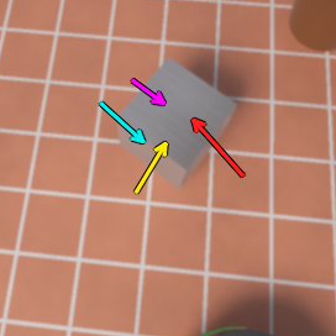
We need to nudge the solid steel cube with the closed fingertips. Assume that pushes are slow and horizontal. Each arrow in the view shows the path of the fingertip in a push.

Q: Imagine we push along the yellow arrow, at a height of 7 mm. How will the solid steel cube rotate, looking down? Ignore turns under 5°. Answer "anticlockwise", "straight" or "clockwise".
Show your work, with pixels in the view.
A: The push goes from (136, 191) to (165, 143).
In the view, it goes mostly up.
The center of mass is at (174, 125). Projected to the push's height, it's at (172, 134).
The push's line passes through the center of mass.
Pushing up, through the center of mass, slides it with almost no turn.
Answer: straight
